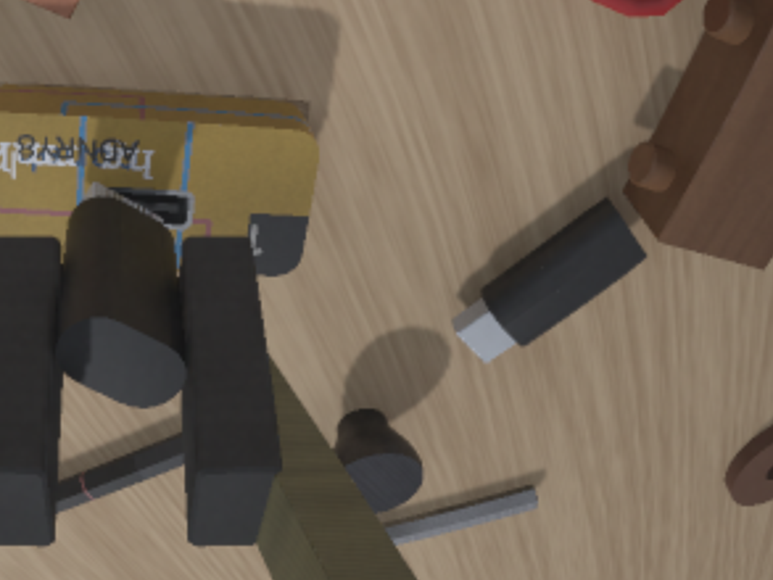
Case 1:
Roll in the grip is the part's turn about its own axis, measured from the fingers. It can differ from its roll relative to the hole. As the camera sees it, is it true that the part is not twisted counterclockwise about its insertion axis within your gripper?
Yes
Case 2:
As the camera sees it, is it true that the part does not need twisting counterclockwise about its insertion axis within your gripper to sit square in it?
No
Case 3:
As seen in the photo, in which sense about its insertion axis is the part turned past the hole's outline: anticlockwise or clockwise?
clockwise
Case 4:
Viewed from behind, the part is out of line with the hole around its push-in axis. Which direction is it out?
Clockwise
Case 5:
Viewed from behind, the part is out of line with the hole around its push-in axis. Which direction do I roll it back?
Counterclockwise
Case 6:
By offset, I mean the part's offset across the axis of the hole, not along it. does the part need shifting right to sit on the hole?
yes
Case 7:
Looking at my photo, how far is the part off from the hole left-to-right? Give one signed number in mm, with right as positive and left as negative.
-4 mm
